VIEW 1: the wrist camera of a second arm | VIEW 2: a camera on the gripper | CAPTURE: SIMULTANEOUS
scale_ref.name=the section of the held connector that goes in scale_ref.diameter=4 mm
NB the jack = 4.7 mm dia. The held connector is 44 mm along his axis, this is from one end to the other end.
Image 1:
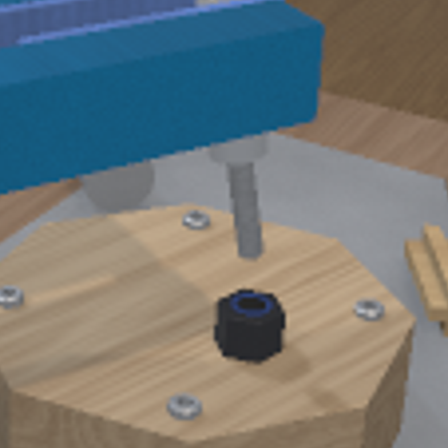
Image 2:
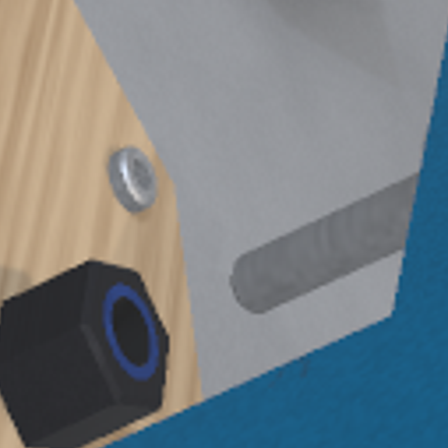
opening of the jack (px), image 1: [251, 304]
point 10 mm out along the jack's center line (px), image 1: [256, 248]
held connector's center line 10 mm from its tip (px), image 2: [364, 232]
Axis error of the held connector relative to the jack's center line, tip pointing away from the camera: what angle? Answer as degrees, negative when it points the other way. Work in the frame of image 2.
11
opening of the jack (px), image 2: [130, 331]
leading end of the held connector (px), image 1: [251, 255]
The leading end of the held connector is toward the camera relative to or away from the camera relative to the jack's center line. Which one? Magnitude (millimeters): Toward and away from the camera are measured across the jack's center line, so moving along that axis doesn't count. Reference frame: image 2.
toward, 1 mm
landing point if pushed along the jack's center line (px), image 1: [246, 306]
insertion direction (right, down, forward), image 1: [-0.08, 0.92, 0.38]
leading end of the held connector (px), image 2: [245, 287]
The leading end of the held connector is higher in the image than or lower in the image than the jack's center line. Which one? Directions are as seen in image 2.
lower
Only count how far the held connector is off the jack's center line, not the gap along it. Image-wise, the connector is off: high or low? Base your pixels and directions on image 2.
Low
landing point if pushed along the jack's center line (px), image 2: [128, 343]
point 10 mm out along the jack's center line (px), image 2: [259, 270]
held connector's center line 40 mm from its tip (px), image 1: [221, 14]
